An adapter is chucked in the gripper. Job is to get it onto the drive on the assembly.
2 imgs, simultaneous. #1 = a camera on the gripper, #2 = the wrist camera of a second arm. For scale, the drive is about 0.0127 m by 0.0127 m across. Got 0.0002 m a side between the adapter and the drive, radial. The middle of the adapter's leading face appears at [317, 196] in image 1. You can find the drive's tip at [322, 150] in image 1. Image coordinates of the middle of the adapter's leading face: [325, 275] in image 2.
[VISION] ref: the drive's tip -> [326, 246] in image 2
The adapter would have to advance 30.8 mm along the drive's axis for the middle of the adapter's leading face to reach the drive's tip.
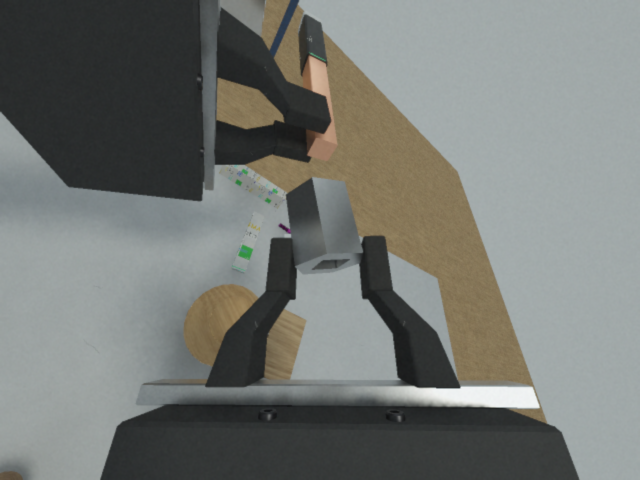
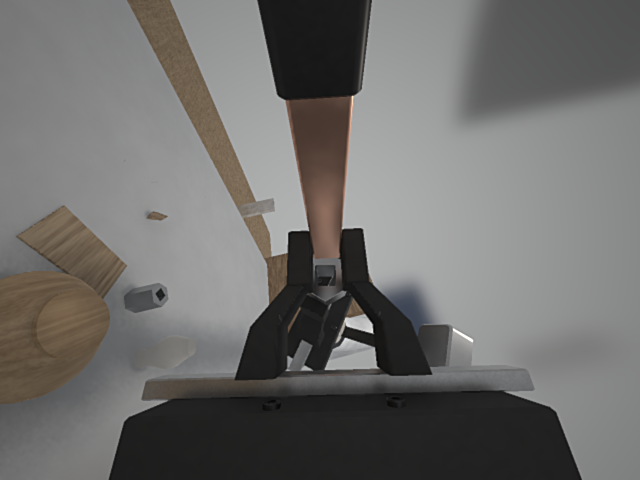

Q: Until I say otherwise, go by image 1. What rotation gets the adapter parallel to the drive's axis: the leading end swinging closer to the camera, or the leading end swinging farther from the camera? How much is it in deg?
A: 2° farther
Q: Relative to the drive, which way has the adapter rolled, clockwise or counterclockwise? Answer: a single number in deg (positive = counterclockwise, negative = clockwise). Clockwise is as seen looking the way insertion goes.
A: 2
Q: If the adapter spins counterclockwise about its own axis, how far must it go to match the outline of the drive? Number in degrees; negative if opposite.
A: -2
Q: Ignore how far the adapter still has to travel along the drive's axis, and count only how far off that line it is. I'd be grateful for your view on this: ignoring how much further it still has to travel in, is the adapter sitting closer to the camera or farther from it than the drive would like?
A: closer
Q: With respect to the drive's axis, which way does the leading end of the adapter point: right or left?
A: Left
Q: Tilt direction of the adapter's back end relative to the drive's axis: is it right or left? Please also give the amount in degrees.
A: 5° right
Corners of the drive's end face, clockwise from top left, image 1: [316, 137], [338, 144], [327, 161], [307, 155]
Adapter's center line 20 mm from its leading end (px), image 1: [324, 234]
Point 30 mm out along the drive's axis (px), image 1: [326, 195]
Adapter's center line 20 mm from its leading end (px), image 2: [326, 281]
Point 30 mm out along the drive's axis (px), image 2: [327, 267]
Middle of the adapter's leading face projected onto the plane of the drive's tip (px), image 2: [323, 255]
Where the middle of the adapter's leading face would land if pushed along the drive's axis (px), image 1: [313, 149]
